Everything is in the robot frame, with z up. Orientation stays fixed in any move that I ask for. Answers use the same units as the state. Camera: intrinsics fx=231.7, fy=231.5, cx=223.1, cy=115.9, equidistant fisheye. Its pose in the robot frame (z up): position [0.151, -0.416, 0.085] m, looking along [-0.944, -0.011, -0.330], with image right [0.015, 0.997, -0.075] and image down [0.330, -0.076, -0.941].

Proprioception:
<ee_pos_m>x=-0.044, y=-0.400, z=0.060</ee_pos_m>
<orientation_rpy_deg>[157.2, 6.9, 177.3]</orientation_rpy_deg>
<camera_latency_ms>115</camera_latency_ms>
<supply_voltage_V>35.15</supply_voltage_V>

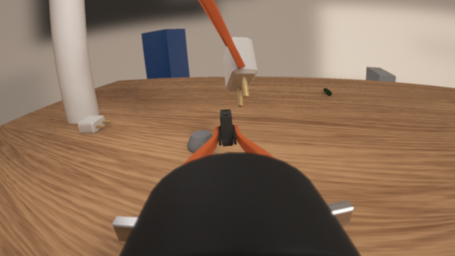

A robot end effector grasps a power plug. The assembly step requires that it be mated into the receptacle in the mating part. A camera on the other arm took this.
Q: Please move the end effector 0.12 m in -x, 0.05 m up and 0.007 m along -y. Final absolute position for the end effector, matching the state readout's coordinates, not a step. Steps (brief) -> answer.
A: Now at x=-0.044, y=-0.400, z=0.060
Move by x=-0.120, y=-0.007, z=0.050
x: -0.044 - 0.120 = -0.164
y: -0.400 - 0.007 = -0.407
z: 0.060 + 0.050 = 0.110
Answer: x=-0.164, y=-0.407, z=0.110
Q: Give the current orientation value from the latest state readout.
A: [157.2, 6.9, 177.3]
